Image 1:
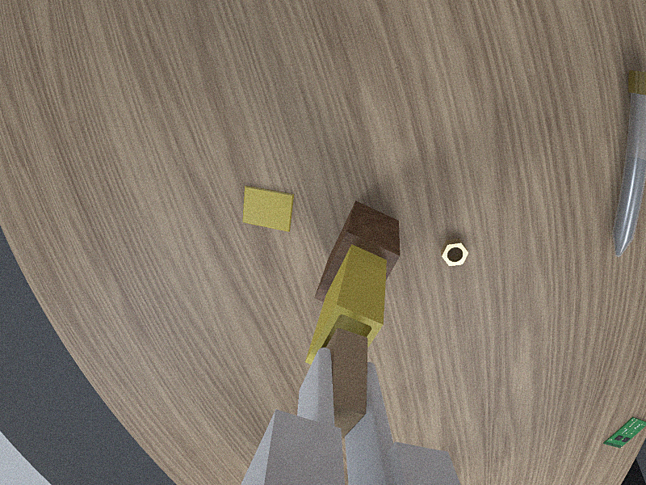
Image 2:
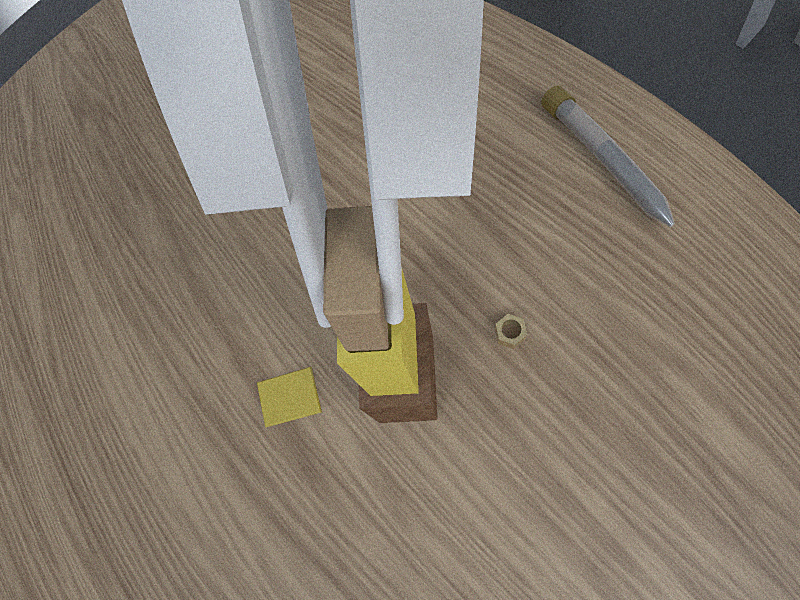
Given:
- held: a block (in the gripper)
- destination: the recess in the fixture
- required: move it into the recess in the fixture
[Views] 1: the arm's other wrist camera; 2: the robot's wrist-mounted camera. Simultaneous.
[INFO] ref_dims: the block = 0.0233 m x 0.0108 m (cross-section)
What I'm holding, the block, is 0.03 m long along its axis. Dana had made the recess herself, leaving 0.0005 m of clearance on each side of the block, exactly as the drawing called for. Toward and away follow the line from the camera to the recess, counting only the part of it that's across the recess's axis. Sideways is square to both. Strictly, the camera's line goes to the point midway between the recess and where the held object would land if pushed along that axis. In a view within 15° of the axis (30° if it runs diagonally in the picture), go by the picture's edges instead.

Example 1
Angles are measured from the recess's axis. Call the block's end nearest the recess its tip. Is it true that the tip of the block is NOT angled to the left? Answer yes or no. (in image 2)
no
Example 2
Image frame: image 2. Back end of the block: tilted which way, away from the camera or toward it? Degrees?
Toward the camera, 5°
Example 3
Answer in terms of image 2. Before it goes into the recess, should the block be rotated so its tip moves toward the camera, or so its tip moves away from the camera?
It should be rotated so its tip moves toward the camera.
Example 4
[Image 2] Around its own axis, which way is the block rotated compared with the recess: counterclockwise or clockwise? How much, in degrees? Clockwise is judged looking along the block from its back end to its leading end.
0°
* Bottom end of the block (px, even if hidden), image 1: (339, 353)
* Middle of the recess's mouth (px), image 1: (341, 344)
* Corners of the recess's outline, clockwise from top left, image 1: (340, 313), (373, 327), (343, 372), (313, 360)
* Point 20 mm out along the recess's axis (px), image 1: (333, 386)
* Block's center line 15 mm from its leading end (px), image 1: (335, 388)
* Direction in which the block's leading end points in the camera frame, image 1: [0.11, -0.50, 0.86]
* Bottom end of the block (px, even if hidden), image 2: (365, 306)
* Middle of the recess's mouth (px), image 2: (368, 307)
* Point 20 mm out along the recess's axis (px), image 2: (351, 275)
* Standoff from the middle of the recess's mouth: 4 mm
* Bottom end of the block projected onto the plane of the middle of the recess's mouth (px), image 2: (368, 311)
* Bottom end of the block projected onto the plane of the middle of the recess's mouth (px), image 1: (340, 347)
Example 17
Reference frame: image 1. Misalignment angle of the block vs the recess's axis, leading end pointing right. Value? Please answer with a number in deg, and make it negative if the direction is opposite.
-5
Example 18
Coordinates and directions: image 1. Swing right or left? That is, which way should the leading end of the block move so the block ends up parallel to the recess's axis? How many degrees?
5° right
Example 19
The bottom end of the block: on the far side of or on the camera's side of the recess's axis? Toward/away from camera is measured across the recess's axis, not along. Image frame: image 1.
Far side
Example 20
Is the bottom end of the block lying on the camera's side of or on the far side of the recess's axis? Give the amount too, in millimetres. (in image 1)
1 mm to the far side
